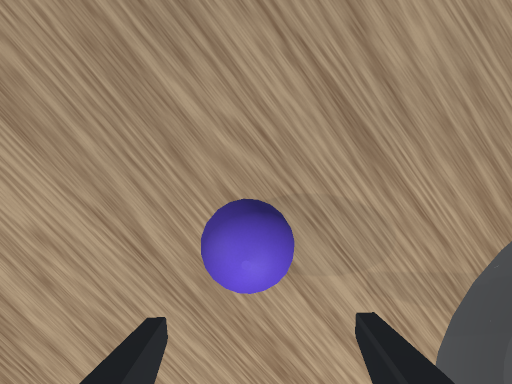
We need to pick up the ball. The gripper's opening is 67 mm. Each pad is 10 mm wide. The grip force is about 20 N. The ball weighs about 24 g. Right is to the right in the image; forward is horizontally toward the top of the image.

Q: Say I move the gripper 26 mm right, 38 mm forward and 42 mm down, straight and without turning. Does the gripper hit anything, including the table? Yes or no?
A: Yes
